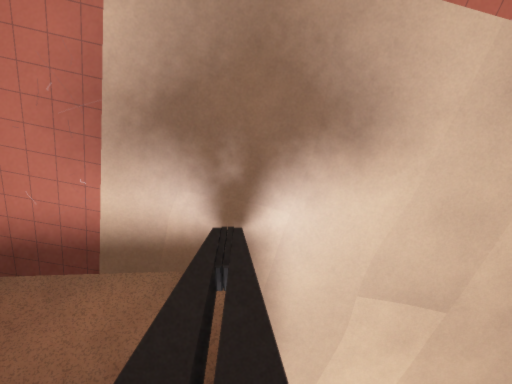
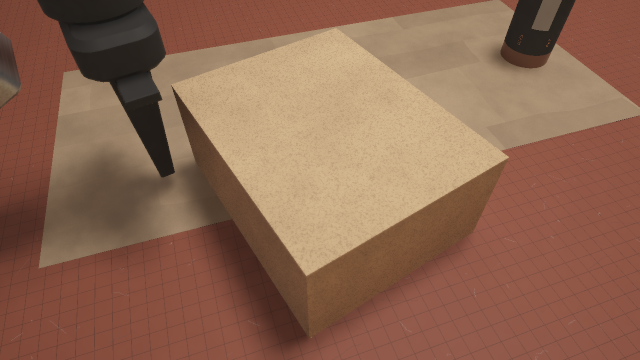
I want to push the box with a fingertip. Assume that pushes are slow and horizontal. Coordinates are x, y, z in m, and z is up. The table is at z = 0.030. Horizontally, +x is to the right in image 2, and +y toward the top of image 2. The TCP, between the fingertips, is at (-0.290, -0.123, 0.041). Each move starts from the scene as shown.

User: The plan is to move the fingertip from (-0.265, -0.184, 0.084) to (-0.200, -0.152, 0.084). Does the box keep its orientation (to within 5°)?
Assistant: Yes

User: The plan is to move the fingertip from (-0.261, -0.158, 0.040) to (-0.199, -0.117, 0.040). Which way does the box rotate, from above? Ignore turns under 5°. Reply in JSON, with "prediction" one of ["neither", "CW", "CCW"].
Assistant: {"prediction": "CW"}

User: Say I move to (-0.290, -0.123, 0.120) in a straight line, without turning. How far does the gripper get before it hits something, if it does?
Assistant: All the way
